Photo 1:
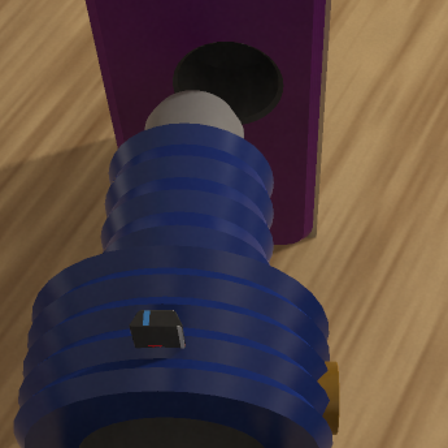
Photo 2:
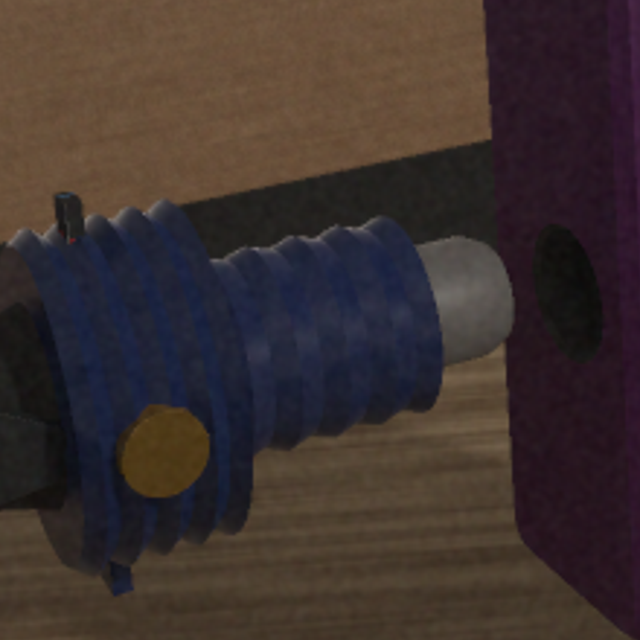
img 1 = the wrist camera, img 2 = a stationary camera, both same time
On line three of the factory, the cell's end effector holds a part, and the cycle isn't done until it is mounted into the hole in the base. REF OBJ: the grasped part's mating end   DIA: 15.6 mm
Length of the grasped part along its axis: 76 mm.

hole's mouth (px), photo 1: [228, 85]
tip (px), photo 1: [195, 120]
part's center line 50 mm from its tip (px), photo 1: [178, 401]
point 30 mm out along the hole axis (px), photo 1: [222, 231]
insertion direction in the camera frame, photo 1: [0.00, -0.86, 0.51]
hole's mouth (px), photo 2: [566, 293]
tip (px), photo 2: [490, 291]
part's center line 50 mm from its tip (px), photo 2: [107, 388]
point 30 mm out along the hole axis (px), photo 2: [350, 349]
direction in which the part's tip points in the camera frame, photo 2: [0.87, -0.15, 0.47]
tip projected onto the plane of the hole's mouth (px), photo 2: [547, 276]
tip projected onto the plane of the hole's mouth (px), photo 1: [197, 82]

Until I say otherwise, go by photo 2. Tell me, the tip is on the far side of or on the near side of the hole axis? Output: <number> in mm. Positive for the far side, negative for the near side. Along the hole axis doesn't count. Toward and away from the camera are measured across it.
4.2

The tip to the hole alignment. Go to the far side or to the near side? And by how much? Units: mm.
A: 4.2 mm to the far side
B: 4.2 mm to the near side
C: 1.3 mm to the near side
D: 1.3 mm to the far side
B

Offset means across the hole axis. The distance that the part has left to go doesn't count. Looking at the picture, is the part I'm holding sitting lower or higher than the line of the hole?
higher

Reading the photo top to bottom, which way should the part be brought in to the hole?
Toward the bottom

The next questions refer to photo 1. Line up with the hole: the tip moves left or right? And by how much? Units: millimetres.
right, 5.0 mm

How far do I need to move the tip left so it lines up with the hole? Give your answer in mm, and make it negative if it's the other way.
-5.0
